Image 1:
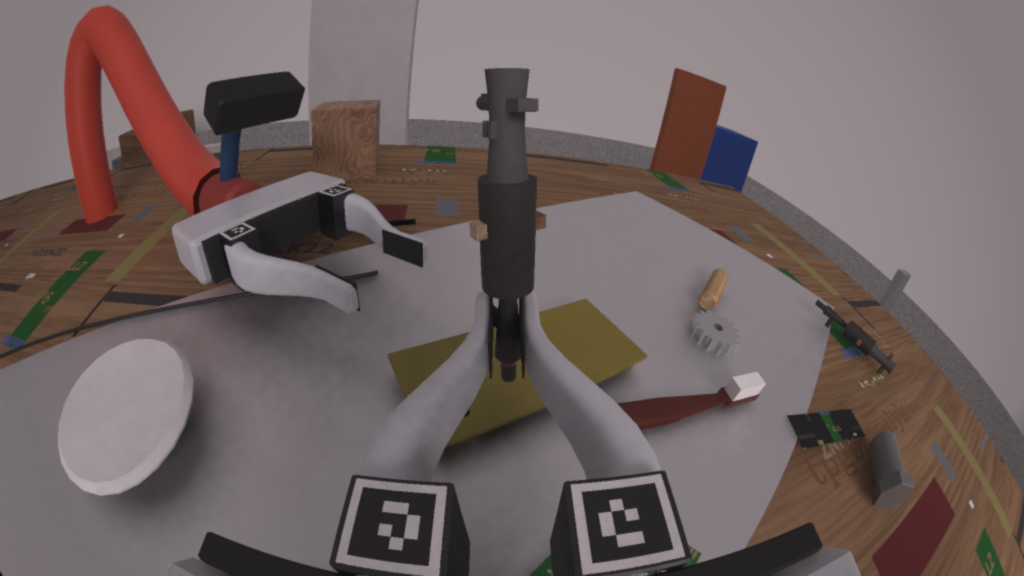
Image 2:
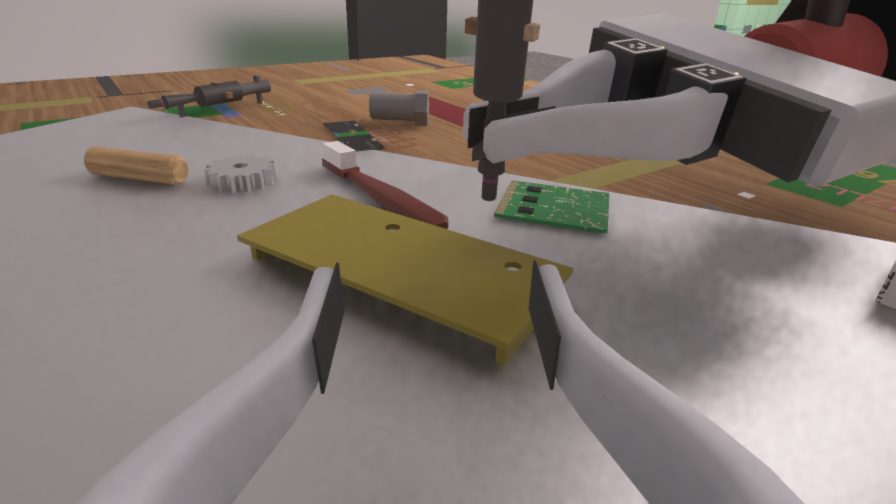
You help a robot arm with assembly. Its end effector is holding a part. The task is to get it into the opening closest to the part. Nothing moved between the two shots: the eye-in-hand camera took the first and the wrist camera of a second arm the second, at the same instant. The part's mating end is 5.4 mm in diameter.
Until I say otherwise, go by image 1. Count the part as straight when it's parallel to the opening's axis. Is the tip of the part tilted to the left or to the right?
The tip is tilted to the right.

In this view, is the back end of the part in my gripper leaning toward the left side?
Yes

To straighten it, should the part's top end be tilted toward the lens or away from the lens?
Toward the lens, 4 degrees.

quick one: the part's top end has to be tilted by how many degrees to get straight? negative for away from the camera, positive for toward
+4°

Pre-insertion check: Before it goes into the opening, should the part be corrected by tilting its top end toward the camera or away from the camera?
Its top end should be tilted 4° toward the camera.

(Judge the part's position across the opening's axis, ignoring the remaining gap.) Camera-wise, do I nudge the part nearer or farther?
nearer

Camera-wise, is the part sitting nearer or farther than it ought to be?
farther

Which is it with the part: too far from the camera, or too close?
Too far from the camera, 3.1 mm.

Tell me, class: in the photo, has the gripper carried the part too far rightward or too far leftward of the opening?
It has carried it too far rightward.

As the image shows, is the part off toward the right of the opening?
Yes
